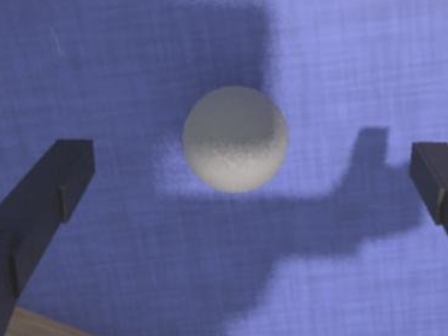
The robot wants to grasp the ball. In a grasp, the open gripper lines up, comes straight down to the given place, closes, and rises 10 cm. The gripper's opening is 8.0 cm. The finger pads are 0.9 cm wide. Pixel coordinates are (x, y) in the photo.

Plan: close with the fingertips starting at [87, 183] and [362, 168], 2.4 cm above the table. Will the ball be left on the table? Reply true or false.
true
